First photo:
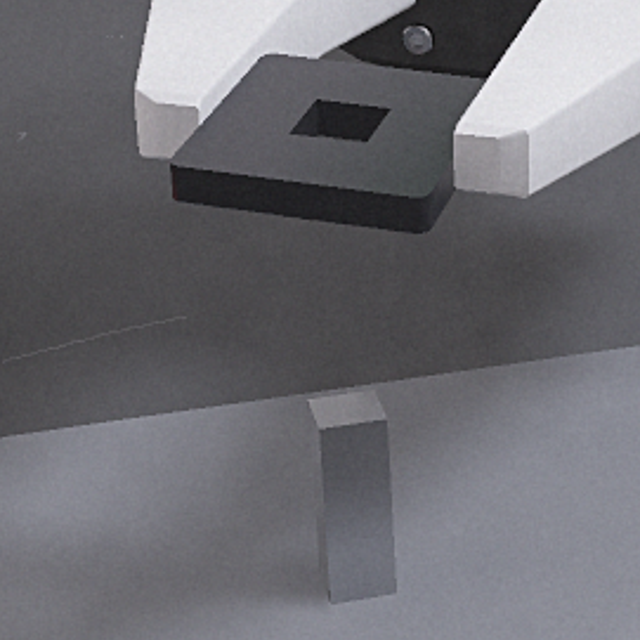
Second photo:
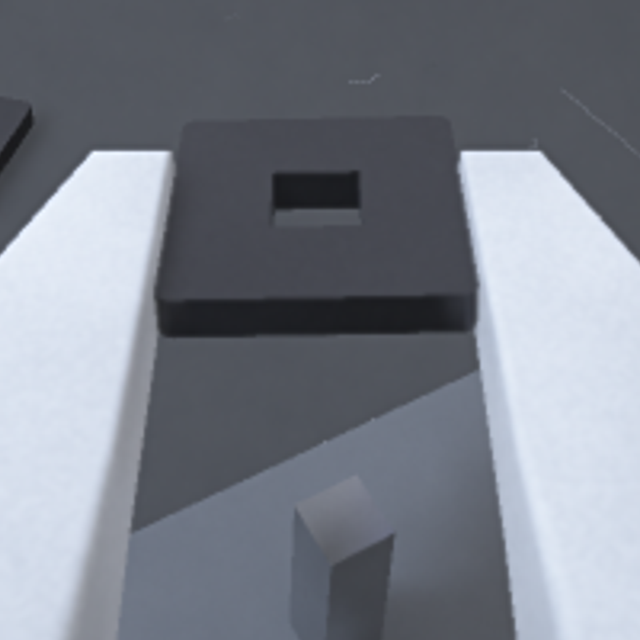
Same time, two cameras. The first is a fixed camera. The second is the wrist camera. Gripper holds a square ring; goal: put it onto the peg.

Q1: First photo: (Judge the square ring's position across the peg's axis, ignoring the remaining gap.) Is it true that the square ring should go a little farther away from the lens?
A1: Yes
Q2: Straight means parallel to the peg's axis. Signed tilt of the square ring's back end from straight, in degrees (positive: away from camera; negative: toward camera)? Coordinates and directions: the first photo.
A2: -8°
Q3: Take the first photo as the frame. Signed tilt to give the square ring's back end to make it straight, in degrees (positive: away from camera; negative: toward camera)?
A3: +8°
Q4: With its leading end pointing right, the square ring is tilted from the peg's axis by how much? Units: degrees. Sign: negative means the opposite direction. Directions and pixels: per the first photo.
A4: -1
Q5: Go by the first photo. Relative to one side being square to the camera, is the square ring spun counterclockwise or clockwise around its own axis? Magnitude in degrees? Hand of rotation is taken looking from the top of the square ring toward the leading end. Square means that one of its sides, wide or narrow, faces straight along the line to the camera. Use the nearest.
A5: clockwise, 20°
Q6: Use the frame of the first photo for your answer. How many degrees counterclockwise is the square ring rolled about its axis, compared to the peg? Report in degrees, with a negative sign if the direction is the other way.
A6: -30
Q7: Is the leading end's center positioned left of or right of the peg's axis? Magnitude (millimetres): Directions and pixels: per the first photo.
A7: right, 1.3 mm
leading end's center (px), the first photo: (342, 158)
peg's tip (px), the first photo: (347, 409)
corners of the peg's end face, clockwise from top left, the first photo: (307, 399), (374, 389), (387, 418), (319, 428)
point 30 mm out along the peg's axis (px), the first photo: (333, 191)
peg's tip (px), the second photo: (344, 518)
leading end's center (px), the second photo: (317, 236)
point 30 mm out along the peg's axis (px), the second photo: (358, 348)
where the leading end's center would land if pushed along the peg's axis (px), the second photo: (306, 456)
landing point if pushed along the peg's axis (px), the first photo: (359, 441)
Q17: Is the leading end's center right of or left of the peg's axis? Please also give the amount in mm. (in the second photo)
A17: left, 5.1 mm
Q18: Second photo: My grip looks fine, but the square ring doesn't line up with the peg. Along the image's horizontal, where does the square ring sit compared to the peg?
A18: To the left of it.
